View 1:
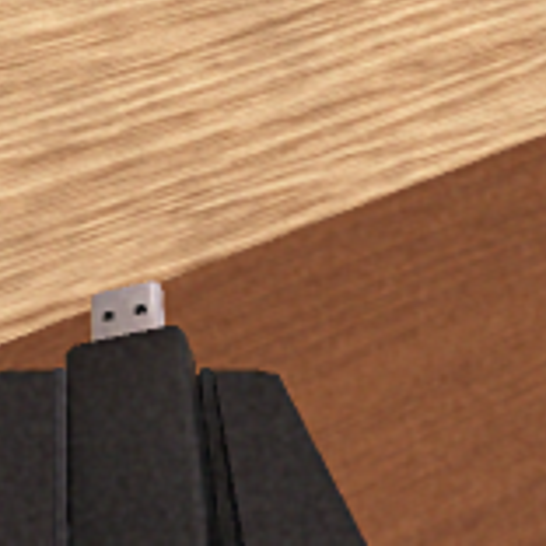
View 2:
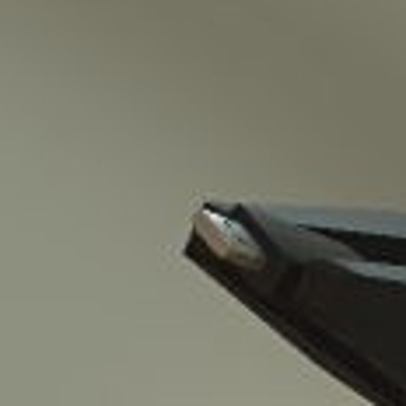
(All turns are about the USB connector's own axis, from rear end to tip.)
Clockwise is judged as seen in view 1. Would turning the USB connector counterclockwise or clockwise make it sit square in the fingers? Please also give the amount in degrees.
18° clockwise
